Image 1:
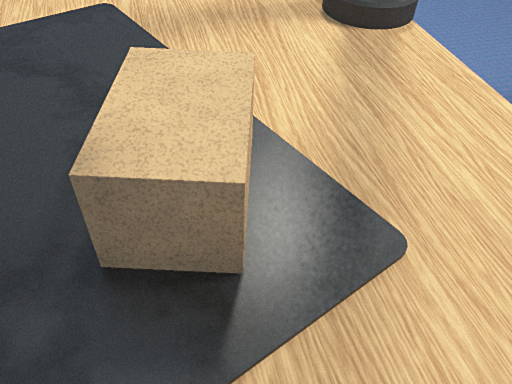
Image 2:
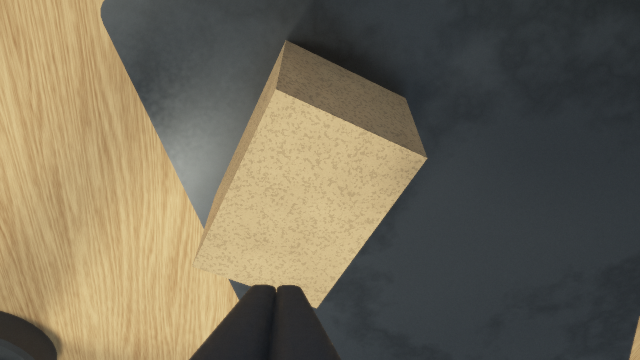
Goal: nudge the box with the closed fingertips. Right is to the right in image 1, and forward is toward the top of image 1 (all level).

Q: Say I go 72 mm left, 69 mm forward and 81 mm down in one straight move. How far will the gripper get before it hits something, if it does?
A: All the way
